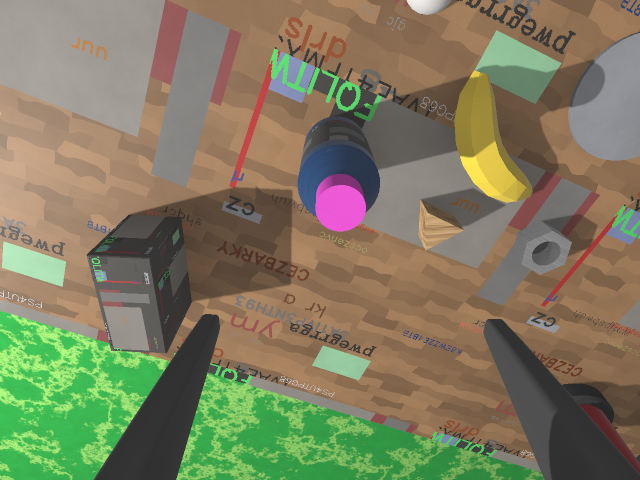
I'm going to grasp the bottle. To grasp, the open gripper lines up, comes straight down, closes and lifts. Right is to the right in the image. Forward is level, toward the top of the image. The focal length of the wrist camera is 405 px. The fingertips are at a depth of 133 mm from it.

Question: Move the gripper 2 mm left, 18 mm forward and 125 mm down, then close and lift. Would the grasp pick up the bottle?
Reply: No

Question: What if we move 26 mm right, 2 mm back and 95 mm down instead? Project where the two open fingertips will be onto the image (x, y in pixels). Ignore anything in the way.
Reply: [309, 211] and [472, 214]

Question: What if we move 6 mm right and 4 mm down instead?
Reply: [239, 313] and [497, 318]

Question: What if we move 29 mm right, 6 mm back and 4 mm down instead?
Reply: [308, 328] and [563, 332]

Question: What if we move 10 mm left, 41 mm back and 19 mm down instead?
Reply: [216, 370] and [424, 374]

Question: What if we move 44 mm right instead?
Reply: [354, 322] and [620, 326]

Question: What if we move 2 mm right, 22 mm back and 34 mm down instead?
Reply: [249, 310] and [453, 313]

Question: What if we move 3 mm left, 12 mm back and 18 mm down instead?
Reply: [227, 316] and [455, 320]

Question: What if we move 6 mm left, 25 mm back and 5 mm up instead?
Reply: [207, 387] and [459, 391]
